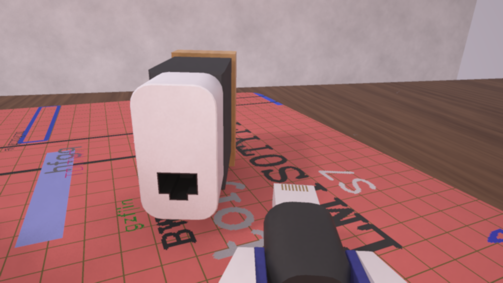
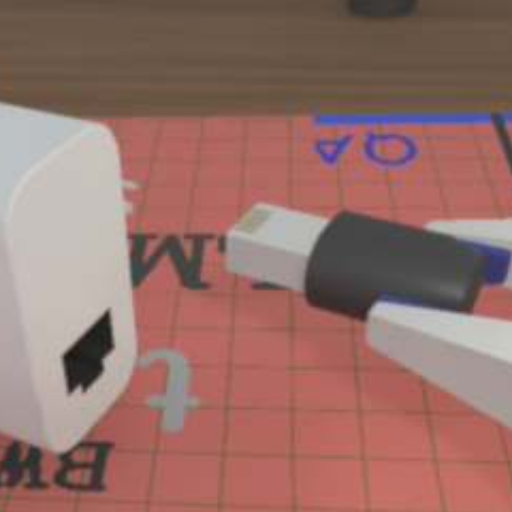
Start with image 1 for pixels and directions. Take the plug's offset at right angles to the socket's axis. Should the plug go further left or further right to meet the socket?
left
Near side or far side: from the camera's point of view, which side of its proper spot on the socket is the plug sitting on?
Near side
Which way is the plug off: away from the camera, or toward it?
toward
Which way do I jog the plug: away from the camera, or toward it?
away
